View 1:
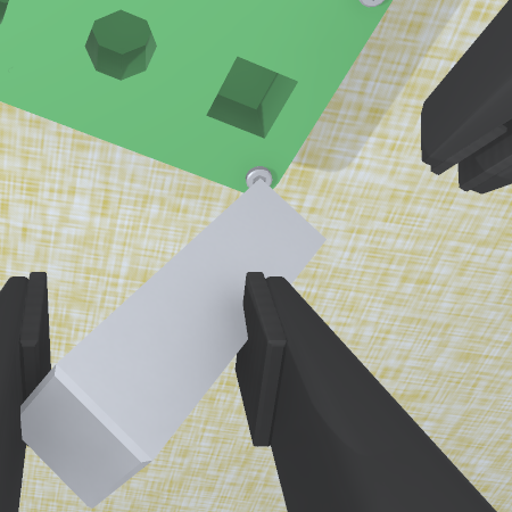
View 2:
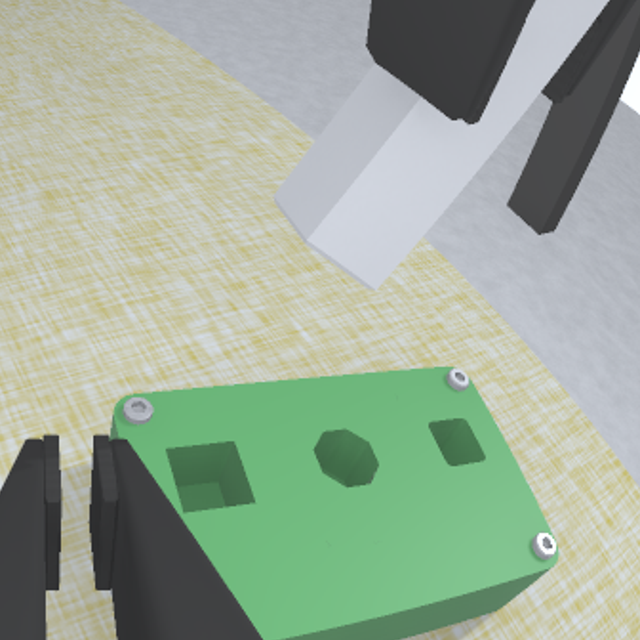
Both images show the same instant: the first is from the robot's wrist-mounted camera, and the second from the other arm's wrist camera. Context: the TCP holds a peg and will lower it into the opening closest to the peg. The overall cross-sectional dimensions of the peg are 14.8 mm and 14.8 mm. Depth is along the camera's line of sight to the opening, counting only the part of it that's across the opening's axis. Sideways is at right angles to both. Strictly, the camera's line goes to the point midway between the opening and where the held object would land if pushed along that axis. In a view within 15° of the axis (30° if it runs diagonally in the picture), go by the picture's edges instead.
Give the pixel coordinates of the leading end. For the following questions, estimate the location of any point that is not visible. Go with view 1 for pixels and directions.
(267, 233)
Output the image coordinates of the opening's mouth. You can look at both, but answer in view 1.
(251, 98)
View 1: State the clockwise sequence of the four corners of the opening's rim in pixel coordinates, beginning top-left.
(237, 56), (298, 81), (264, 138), (206, 115)
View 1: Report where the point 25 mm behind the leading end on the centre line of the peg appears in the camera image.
(204, 301)
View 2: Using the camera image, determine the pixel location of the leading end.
(321, 245)
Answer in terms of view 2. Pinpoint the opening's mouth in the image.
(210, 475)
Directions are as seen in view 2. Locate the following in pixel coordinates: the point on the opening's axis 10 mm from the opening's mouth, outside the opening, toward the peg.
(220, 447)
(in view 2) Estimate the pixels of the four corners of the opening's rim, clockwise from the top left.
(165, 448), (234, 440), (255, 502), (183, 513)
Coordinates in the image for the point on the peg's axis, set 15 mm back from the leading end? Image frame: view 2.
(383, 168)
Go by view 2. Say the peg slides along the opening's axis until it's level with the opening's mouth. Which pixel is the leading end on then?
(232, 473)
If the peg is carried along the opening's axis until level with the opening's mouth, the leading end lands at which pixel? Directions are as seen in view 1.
(233, 89)
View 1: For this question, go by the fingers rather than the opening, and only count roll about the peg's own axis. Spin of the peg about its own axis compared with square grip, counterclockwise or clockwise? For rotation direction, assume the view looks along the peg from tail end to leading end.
Clockwise
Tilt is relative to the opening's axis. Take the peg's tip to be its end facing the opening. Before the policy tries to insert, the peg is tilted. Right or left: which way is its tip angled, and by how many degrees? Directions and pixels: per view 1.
Right, 26.5 degrees
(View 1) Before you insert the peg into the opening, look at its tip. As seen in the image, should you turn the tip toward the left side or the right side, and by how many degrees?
The left side, 26.5 degrees
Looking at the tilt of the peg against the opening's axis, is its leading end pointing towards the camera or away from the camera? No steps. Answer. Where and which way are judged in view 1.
Away
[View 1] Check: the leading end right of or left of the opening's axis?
Left
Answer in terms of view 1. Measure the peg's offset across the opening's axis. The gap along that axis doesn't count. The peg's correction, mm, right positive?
3.6 mm
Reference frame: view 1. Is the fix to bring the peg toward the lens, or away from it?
Away from the lens, 3.6 mm.
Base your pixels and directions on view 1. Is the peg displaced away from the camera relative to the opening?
No
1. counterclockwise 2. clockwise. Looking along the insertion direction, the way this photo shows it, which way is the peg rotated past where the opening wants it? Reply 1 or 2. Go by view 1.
2
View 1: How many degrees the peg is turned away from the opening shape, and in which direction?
9.1° clockwise
